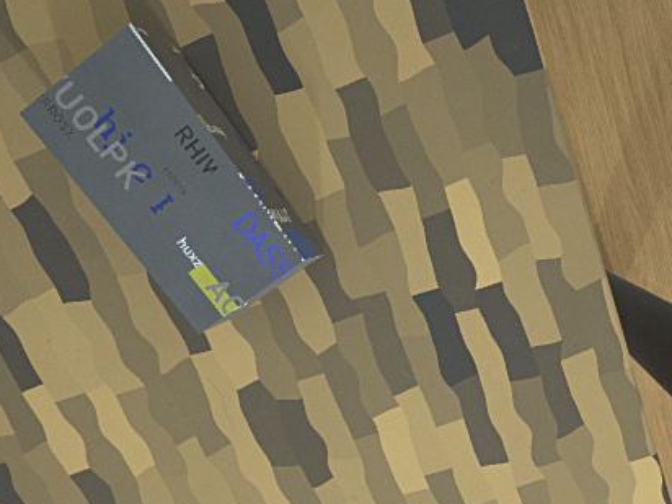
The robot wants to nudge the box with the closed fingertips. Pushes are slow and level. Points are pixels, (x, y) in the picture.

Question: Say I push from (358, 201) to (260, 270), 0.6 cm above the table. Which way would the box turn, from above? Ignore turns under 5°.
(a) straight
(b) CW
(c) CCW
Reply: b

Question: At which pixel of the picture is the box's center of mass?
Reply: (187, 190)

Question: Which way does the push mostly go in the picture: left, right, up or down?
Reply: left
